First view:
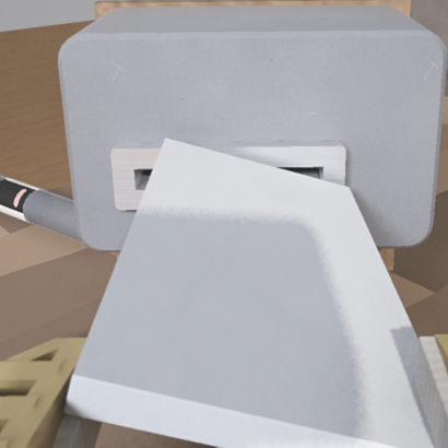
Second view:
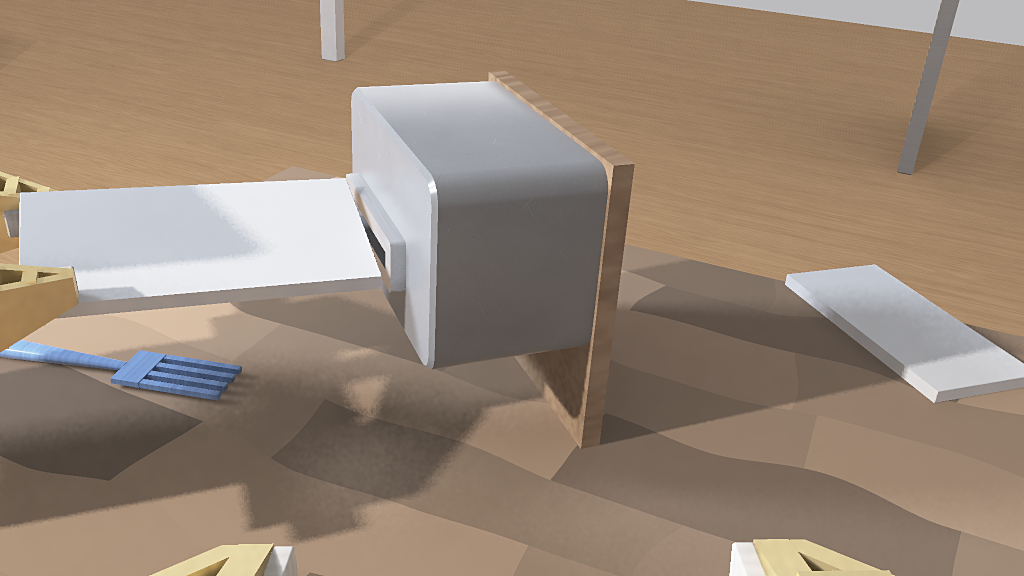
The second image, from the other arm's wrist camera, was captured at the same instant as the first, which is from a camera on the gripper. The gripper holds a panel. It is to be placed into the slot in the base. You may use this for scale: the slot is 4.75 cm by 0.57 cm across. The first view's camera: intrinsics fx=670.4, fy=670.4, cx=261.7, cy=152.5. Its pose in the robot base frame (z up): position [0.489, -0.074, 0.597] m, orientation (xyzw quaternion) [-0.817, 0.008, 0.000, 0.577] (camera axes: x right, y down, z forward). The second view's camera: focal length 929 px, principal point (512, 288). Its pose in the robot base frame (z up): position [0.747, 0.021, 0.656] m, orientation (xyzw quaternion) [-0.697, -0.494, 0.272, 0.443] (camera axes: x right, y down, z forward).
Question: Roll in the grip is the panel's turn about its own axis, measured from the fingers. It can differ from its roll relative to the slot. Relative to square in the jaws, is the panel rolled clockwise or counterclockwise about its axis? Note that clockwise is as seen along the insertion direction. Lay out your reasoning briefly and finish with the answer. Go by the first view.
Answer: Across its tip, its midline runs from (162, 147) to (345, 196)
Square in the fingers, that would run from (160, 173) to (350, 170)
So it's rolled about 17° clockwise
Answer: clockwise
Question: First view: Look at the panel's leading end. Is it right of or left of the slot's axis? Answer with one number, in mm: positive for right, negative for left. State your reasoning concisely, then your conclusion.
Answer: Tip at (255, 172), slot at (229, 178)
Gap along the axis ≈ 2.9 mm
Pushed straight in, it lands at (255, 167)
Its miss has a component of 26.1 px right
Scale that way ≈ 3.99 px/mm
Offset = 26.1 / 3.99 = 6.5 mm
Answer: +6.5
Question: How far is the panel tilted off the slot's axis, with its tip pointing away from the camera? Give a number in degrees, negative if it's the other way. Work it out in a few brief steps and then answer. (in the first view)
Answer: Tip at (255, 172)
50 mm back along its center line: (262, 263)
If it were straight, that would be at (256, 274)
The difference has a component of 11.2 px towards the camera
At about 5.05 px/mm, that's 11.2 / 5.05 = 2.2 mm
Its rear end leans asin(2.2 / 50) = 3° that way, so its tip points away from the camera
Answer: +3
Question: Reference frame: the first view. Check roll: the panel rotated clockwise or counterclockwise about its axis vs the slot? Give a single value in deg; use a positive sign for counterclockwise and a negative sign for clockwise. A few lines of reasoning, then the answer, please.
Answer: Across its tip, its midline runs from (162, 147) to (345, 196)
Matched to the slot, that would run from (160, 173) to (350, 170)
So it's rolled about 17° clockwise
Answer: -17
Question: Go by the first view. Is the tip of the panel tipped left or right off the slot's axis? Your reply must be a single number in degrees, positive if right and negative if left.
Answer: -1
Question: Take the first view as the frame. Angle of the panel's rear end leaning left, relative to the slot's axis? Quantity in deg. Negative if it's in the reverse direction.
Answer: -1
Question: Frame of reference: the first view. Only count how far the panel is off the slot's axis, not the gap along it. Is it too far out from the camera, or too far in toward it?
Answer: Too far in toward the camera, 3.2 mm.
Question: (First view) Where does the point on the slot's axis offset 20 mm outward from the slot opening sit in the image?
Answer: (226, 211)
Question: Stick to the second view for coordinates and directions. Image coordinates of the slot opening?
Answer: (366, 229)
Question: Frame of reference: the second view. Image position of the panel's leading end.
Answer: (362, 230)
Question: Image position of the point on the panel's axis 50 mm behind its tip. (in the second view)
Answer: (192, 242)
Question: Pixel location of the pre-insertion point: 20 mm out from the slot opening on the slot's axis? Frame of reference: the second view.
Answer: (303, 235)
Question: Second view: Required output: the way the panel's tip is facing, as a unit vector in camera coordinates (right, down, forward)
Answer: [0.92, -0.09, 0.38]
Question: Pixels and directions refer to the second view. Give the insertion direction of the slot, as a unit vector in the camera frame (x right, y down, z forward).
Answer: [0.93, -0.12, 0.35]
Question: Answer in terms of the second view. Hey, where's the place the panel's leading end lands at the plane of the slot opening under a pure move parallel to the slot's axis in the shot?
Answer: (371, 229)
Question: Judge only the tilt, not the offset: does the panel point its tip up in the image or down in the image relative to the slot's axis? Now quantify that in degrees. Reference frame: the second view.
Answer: down, 2°
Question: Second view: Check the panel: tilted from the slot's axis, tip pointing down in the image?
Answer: yes
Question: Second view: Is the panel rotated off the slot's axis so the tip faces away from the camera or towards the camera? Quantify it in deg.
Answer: away, 2°
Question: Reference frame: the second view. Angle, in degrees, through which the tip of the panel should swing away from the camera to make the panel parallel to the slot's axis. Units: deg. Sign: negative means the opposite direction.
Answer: -2
